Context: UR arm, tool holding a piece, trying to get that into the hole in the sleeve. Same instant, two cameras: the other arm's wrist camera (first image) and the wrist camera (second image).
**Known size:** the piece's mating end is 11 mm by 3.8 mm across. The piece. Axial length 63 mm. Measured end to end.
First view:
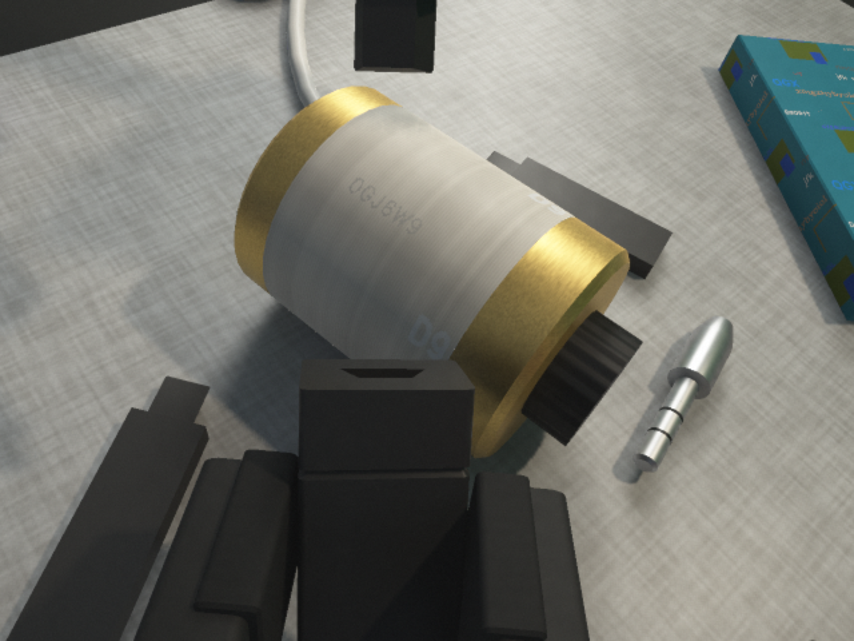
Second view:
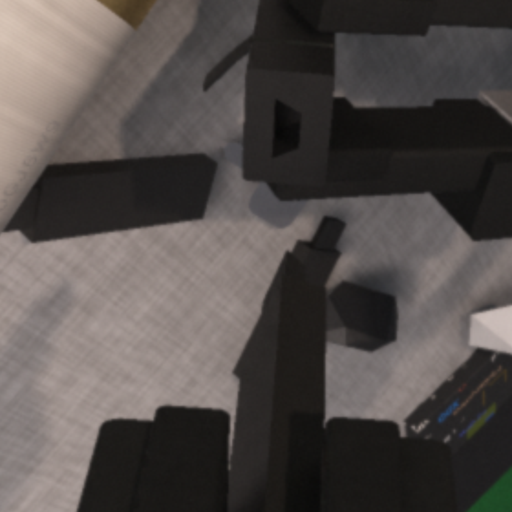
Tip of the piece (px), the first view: [390, 70]
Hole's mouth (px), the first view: [384, 373]
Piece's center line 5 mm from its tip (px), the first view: [391, 29]
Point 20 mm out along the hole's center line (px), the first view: [389, 237]
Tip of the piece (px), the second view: [286, 277]
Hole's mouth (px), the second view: [286, 130]
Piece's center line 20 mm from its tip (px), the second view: [279, 373]
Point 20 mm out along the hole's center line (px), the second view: [280, 190]
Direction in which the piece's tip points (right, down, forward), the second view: [0.01, -0.59, 0.81]
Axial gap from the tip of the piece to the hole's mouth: 42 mm
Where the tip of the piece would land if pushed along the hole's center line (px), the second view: [297, 134]
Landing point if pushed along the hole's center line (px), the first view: [380, 377]
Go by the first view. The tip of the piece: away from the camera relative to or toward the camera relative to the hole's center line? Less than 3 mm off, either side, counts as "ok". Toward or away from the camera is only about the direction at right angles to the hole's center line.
ok
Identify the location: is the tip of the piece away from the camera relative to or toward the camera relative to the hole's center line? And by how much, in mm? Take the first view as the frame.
Toward, 2 mm
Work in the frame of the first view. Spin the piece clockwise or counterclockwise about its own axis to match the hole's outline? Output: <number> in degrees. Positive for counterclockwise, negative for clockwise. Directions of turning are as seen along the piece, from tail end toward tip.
16.7
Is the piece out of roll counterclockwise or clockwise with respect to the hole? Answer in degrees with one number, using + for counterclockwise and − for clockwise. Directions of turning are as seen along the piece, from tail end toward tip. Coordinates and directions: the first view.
-16.7
